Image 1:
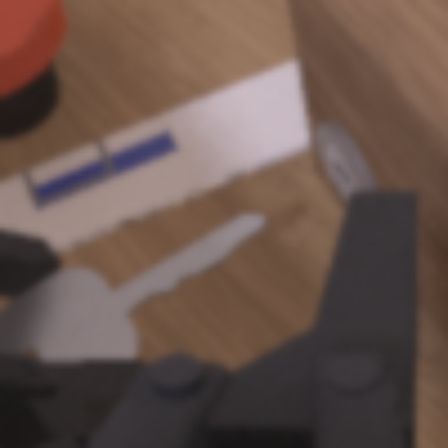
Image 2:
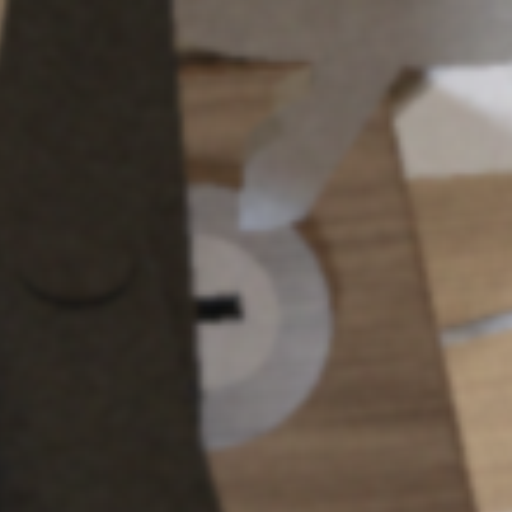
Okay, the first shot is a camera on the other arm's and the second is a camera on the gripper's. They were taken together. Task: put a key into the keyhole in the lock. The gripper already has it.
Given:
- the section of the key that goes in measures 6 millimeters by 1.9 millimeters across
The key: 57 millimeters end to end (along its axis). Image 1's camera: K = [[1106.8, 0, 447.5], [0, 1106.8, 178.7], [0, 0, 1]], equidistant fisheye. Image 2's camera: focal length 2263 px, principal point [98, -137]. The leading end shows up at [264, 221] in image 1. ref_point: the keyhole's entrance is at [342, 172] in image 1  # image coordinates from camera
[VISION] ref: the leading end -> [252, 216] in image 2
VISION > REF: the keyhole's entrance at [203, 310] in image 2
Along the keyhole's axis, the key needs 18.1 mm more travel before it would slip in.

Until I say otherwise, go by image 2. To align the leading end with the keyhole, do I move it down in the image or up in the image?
down
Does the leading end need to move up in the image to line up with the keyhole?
no
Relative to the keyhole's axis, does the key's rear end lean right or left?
left
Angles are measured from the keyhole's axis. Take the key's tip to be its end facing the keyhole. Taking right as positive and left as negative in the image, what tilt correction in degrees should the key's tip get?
-3°
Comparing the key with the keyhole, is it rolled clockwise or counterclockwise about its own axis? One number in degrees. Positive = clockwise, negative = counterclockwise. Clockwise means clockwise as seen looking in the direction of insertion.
9
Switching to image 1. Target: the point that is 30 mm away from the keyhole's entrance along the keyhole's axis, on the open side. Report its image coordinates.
[208, 243]
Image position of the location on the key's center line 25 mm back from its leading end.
[153, 286]
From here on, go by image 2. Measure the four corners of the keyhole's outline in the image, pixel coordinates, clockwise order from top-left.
[161, 300], [240, 292], [245, 320], [166, 329]
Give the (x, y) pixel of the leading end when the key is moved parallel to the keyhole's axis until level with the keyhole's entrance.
[198, 286]
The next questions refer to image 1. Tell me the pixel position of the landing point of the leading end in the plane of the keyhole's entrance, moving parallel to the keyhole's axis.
[343, 179]
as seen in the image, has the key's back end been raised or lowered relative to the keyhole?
it's been lowered.
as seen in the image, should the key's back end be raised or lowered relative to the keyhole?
it should be raised.
